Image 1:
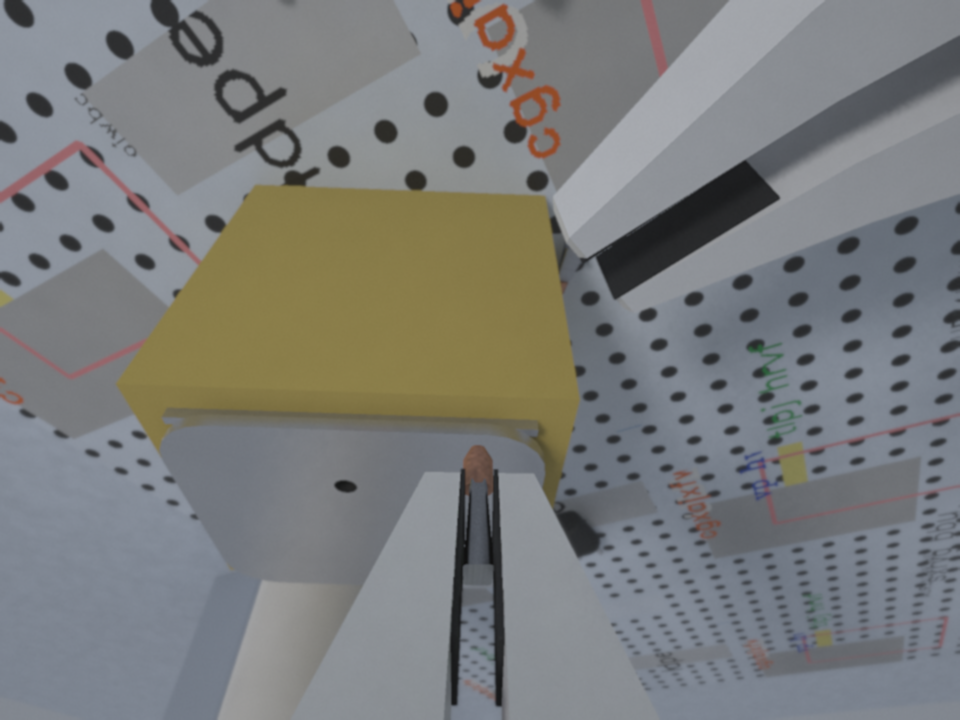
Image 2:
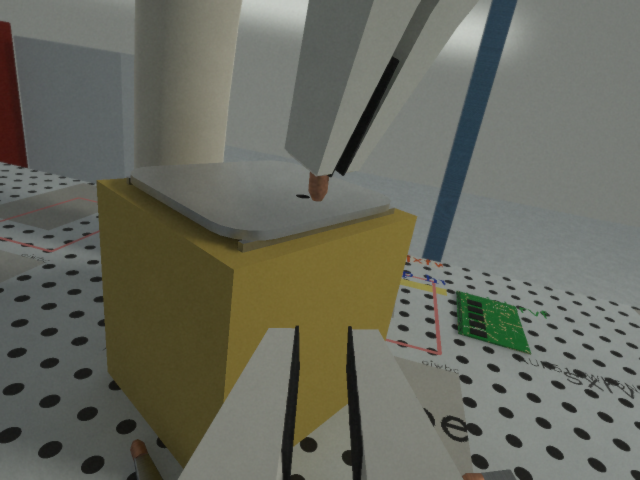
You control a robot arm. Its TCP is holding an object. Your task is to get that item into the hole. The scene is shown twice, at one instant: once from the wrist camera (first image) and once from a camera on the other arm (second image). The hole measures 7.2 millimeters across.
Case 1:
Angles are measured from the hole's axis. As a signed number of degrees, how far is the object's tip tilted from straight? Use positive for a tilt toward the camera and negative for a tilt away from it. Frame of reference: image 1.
+3°
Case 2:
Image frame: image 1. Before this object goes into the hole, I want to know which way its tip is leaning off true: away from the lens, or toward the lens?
Toward the lens
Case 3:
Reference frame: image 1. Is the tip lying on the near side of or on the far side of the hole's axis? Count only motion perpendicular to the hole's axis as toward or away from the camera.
Near side
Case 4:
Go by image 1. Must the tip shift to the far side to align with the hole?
Yes
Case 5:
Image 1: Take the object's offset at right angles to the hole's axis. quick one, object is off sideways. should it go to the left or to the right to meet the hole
to the left
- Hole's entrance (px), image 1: [345, 486]
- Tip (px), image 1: [477, 449]
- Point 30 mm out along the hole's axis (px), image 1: [324, 582]
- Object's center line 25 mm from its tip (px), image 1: [478, 553]
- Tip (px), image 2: [316, 200]
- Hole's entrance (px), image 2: [302, 196]
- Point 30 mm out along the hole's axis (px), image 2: [311, 136]
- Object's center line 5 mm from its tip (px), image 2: [318, 186]
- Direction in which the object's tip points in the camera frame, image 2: [-0.10, 0.93, 0.35]
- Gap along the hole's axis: 16.0 mm
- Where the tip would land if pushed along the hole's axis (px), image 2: [310, 241]
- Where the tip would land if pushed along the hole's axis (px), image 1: [478, 398]
